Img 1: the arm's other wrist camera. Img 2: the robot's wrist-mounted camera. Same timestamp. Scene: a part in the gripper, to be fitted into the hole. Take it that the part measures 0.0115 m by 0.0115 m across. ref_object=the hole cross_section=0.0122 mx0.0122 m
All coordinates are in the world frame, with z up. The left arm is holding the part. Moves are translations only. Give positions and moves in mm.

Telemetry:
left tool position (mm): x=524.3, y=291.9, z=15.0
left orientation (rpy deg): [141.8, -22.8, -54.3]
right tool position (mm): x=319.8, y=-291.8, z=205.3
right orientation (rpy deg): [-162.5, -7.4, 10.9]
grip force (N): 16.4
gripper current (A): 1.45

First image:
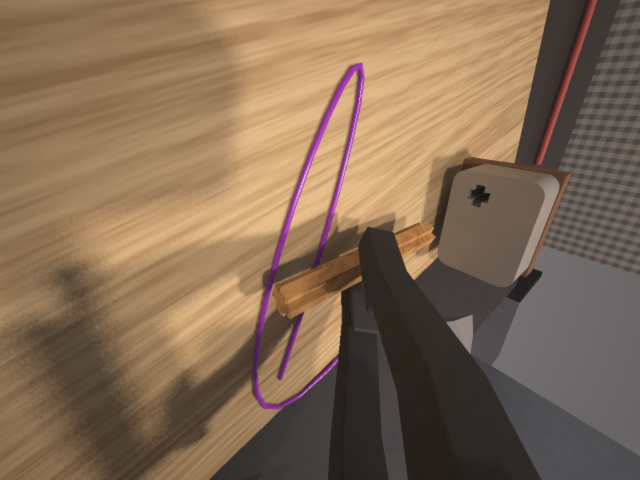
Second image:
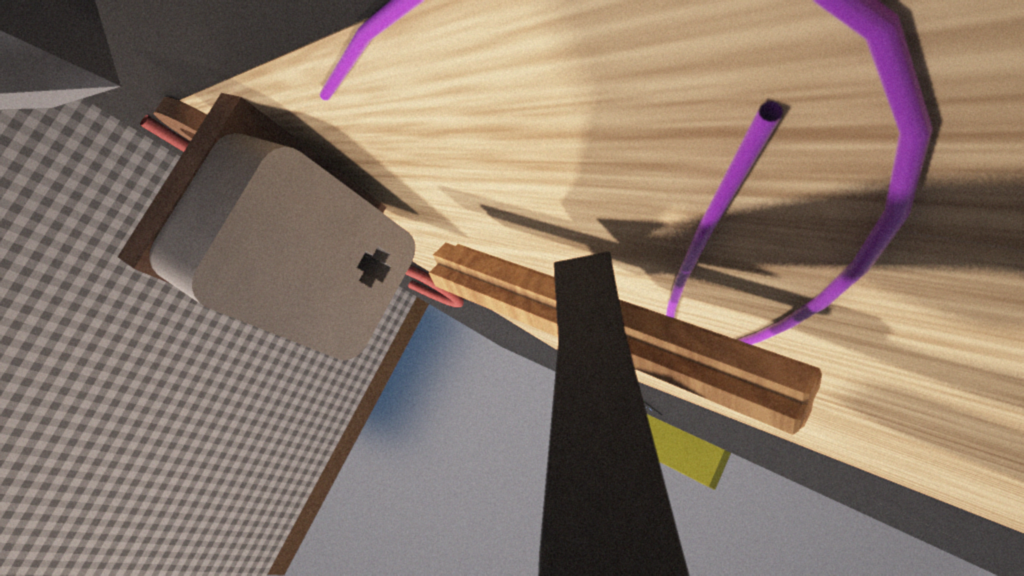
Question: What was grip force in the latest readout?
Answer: 16.4 N
